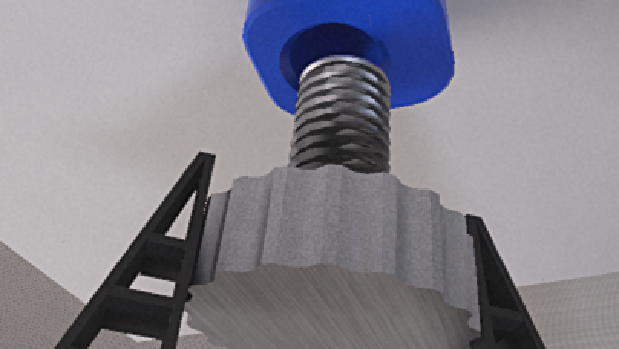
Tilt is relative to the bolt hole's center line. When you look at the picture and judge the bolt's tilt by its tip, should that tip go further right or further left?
The tip should go further left.
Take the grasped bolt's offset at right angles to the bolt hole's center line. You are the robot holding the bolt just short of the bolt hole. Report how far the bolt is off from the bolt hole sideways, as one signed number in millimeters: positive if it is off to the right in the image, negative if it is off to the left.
+2.3 mm
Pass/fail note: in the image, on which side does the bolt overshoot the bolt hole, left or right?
Right
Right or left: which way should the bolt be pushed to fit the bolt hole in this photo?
It should be pushed to the left.
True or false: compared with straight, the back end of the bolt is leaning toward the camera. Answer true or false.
false
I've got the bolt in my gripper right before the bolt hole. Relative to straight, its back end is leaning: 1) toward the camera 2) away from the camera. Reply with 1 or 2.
2
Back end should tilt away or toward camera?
toward
